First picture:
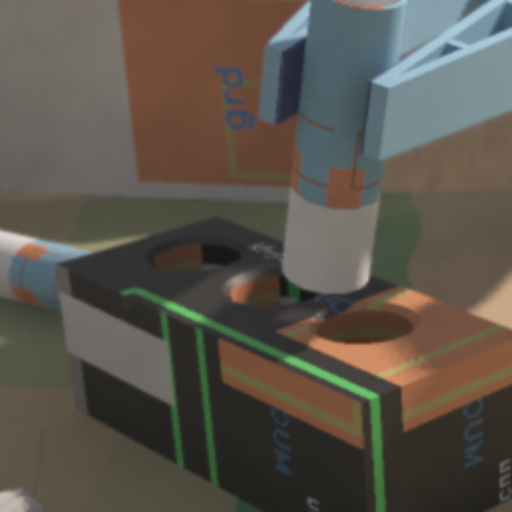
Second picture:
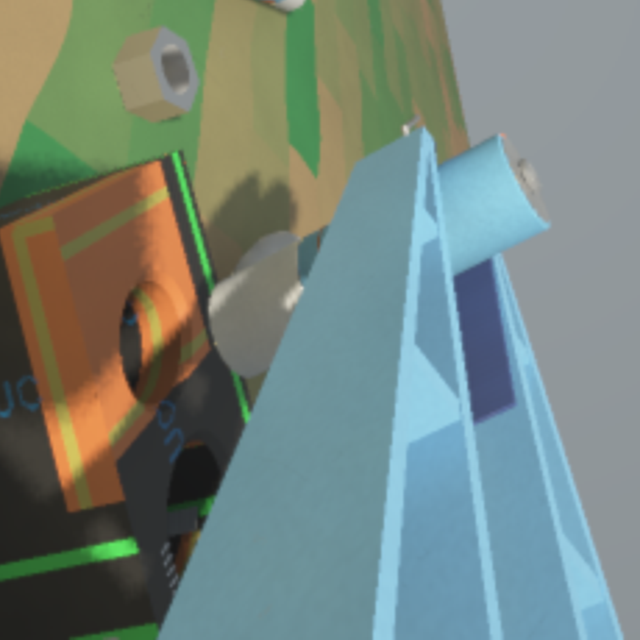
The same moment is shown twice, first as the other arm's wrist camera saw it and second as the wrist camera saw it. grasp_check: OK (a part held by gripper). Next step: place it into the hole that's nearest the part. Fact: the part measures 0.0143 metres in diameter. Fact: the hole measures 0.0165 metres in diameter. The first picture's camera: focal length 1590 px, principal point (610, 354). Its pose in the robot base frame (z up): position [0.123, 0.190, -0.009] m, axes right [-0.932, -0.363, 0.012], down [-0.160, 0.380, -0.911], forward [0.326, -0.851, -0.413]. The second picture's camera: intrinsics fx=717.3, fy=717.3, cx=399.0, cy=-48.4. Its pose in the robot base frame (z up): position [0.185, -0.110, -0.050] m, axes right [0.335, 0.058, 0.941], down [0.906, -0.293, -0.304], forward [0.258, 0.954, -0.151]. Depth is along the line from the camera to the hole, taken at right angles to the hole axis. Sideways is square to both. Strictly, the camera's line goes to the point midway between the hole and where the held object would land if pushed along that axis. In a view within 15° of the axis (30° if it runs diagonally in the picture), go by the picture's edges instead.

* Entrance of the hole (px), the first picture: (364, 322)
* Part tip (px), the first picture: (325, 273)
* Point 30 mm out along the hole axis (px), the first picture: (355, 153)
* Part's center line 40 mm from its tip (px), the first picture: (352, 50)
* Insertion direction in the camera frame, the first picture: [-0.01, 0.91, 0.41]
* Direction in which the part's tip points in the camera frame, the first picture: [-0.20, 0.84, 0.51]
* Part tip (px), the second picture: (237, 327)
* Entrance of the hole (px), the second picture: (158, 338)
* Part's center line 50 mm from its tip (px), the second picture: (525, 178)
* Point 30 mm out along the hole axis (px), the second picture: (347, 291)
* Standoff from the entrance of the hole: 10 mm
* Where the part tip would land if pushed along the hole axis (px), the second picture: (180, 342)
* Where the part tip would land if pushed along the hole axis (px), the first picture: (329, 326)

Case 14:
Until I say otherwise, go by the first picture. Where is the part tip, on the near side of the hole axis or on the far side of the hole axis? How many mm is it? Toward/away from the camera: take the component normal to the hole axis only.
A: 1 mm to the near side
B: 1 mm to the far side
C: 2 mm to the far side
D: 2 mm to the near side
A

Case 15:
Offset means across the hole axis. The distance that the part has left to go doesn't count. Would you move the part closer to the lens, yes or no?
No

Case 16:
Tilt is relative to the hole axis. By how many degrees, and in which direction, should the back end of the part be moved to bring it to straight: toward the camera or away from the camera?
9°, away from the camera

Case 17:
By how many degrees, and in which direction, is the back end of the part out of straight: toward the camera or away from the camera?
9°, toward the camera

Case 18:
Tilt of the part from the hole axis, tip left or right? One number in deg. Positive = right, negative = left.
-9

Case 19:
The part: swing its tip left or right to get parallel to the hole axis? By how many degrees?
Right, 9°
